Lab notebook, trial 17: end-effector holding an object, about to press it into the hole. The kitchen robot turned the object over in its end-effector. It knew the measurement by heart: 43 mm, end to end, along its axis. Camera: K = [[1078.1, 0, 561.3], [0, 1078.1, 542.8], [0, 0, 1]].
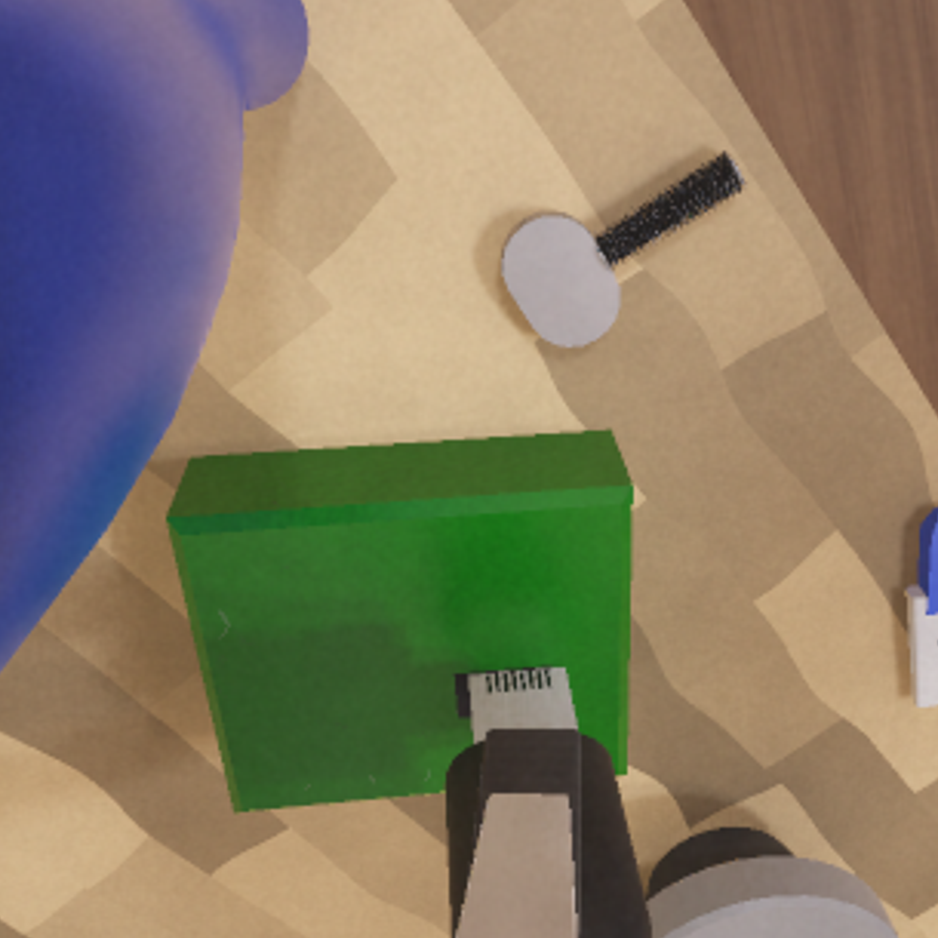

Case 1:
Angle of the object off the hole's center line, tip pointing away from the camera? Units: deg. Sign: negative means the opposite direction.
0

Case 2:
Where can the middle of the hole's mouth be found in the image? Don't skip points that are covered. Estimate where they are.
[504, 692]

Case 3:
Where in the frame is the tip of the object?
[517, 691]

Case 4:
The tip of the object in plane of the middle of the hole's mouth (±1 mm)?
yes

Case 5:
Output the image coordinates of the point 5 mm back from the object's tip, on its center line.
[521, 718]

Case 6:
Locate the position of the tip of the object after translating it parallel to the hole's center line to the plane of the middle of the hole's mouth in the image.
[517, 690]

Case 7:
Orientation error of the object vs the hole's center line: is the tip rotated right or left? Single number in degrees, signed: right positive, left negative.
0

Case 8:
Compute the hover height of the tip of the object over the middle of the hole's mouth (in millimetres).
0 mm

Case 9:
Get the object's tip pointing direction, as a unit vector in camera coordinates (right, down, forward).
[-0.12, -0.50, 0.86]
